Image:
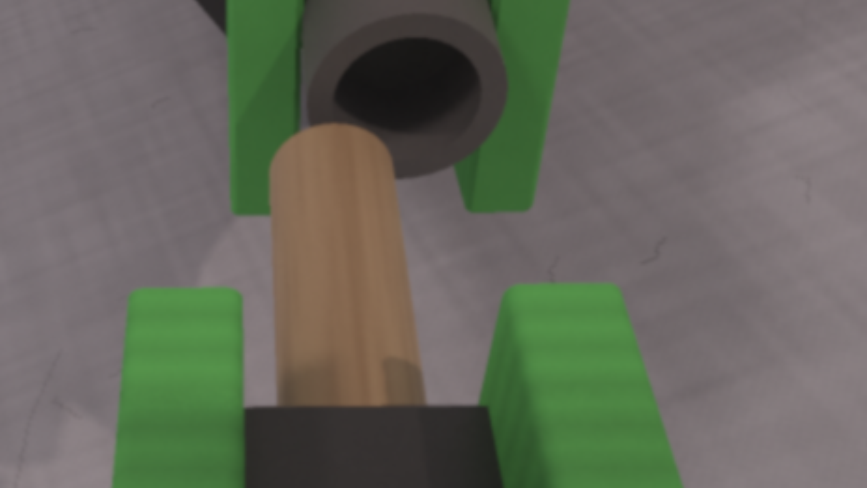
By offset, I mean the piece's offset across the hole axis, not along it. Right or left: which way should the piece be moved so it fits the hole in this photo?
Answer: right
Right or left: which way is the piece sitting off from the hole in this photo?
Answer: left
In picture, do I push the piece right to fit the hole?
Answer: Yes
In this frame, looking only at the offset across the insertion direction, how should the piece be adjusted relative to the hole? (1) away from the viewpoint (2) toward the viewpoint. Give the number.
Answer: 2
